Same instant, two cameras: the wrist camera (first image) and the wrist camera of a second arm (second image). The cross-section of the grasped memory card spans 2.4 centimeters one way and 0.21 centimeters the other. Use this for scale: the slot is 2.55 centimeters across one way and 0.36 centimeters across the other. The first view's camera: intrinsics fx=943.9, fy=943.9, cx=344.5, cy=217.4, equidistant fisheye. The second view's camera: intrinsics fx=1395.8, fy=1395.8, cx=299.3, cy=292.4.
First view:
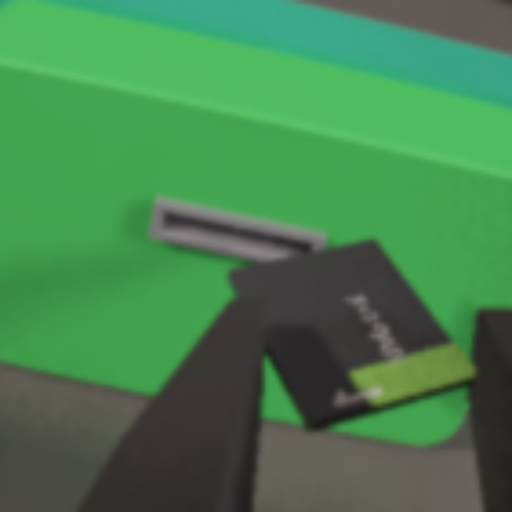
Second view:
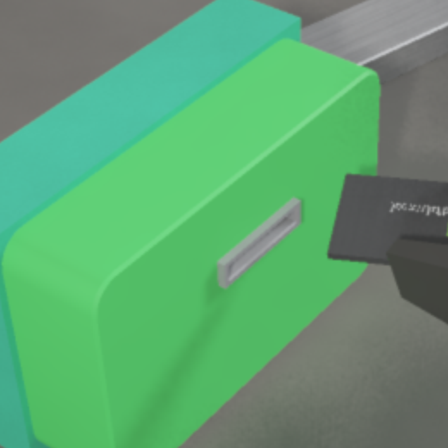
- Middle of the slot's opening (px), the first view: (236, 238)
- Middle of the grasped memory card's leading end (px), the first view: (301, 258)
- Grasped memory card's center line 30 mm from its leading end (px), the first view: (389, 393)
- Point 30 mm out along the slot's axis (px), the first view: (216, 358)
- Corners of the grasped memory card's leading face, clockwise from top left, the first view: (225, 269), (374, 236), (373, 247), (226, 280)
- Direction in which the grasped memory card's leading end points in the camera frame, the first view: [-0.41, -0.55, 0.73]
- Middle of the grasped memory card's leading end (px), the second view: (336, 215)
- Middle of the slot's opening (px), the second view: (263, 243)
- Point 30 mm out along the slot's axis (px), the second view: (372, 294)
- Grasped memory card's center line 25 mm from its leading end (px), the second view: (446, 225)
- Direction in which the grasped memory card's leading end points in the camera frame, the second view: [-0.98, -0.10, 0.18]
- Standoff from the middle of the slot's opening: 0.0135 m
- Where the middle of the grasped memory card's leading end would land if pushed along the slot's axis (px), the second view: (288, 194)
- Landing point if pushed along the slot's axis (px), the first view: (305, 209)
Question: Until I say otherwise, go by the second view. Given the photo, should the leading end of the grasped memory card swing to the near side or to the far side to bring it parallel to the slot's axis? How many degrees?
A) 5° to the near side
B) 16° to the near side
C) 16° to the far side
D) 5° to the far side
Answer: C
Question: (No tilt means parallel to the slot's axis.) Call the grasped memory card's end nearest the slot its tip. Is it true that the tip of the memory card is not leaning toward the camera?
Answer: No
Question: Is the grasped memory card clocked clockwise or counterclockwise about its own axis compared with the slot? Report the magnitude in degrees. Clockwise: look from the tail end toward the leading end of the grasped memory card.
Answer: Counterclockwise, 12°
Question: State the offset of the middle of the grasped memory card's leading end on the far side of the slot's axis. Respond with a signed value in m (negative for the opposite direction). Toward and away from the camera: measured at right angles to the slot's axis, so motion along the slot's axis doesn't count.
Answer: 0.0009
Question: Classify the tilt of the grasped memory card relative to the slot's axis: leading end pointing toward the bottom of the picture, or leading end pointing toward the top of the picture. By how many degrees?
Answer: Down, 18°
